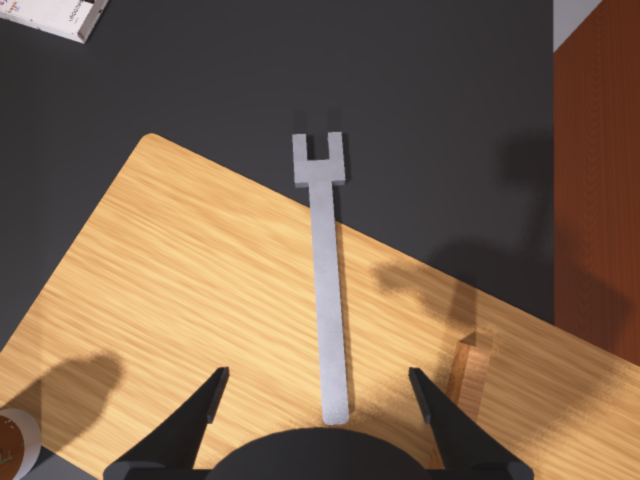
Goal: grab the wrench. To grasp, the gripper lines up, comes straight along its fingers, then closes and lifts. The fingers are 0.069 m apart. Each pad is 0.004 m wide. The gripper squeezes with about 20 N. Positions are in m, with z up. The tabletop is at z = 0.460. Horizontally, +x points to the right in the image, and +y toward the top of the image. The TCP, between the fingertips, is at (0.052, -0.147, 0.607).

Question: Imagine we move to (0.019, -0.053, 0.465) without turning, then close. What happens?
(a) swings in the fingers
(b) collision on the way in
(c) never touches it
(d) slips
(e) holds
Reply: b

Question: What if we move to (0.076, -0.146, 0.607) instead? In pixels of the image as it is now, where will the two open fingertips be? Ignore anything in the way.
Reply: (290, 368) and (469, 369)

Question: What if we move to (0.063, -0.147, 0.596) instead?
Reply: (262, 365) and (427, 365)
